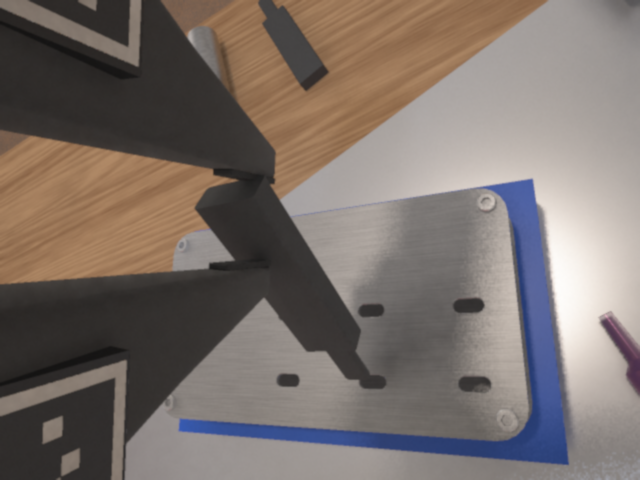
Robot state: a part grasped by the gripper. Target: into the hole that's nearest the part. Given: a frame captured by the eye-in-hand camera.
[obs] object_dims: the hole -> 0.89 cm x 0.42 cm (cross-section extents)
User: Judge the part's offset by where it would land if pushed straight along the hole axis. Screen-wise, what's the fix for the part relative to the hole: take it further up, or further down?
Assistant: Take it further down on the screen.

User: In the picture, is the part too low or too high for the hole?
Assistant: It's too high in the picture.

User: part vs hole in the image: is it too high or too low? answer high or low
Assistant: high

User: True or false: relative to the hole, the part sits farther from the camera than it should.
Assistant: True

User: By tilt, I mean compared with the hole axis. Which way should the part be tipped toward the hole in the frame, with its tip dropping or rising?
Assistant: rising

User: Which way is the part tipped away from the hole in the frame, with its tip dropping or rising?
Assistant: dropping

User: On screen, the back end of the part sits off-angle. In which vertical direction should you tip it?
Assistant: Down

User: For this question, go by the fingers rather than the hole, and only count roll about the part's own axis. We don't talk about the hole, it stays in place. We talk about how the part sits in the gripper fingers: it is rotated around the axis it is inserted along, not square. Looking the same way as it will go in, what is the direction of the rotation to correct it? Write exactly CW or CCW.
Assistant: CW

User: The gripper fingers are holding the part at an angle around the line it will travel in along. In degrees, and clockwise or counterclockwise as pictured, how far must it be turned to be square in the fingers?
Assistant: 14 degrees, clockwise

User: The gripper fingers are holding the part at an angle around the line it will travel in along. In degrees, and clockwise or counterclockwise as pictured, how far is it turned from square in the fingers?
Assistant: 14 degrees, counterclockwise
